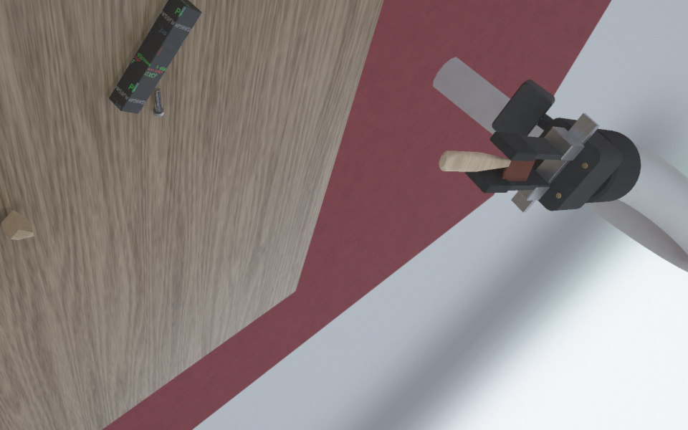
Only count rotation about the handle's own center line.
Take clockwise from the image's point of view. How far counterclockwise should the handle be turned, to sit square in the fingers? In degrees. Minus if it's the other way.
-17
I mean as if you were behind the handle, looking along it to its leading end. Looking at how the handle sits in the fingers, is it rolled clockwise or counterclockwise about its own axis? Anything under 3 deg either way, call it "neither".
clockwise
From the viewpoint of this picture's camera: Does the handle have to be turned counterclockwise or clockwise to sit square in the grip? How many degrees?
clockwise, 17 deg
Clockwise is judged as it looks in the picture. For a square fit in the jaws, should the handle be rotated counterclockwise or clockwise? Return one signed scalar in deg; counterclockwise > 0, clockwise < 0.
-17
